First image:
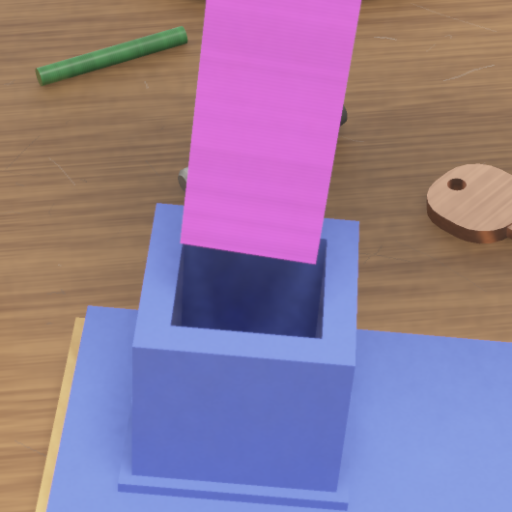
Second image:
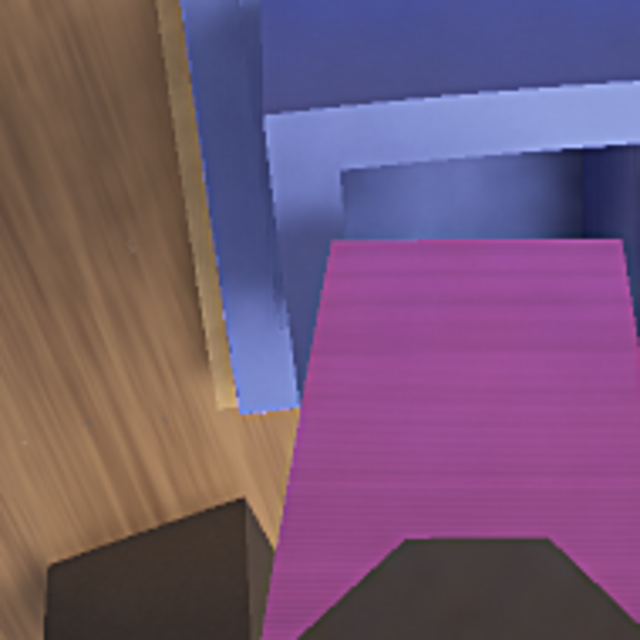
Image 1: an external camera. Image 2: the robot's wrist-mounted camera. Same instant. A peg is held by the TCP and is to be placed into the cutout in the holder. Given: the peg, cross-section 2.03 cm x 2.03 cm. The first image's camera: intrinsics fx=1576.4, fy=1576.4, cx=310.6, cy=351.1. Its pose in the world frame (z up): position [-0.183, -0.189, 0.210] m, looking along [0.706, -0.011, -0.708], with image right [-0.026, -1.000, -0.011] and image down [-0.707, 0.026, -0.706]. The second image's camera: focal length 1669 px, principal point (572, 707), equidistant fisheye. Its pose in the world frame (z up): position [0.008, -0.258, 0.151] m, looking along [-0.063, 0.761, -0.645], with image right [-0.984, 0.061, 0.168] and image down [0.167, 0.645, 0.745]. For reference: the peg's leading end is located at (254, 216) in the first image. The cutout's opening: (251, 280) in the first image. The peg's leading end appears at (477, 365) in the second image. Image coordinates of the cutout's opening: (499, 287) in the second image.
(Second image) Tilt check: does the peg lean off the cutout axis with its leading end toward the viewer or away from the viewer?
Away

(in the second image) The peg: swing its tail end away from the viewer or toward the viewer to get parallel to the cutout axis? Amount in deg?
4 degrees away

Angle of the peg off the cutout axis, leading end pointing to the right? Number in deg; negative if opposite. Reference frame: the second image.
6

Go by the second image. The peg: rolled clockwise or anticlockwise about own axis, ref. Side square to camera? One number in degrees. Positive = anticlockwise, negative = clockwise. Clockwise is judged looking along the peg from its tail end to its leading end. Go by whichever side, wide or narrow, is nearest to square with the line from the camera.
1

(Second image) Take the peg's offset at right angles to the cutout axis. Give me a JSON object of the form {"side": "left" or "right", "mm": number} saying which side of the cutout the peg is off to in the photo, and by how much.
{"side": "left", "mm": 3}

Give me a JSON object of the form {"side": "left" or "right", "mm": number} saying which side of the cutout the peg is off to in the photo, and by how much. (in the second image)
{"side": "left", "mm": 3}
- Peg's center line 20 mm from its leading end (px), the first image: (270, 102)
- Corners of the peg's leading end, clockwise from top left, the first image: (197, 171), (323, 191), (315, 264), (180, 243)
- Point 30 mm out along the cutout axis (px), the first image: (263, 127)
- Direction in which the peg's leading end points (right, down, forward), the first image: [-0.14, 0.78, 0.61]
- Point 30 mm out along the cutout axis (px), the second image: (561, 513)
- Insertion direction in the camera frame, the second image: [-0.17, -0.68, 0.71]
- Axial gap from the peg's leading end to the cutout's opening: 11 mm
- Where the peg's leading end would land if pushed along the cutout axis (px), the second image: (460, 295)
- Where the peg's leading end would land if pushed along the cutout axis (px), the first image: (250, 267)

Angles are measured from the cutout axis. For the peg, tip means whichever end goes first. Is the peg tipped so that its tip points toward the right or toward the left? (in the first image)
Its tip points toward the left.

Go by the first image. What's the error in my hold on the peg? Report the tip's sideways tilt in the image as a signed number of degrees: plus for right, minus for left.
-3°

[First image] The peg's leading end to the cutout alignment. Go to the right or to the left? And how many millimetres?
0 mm
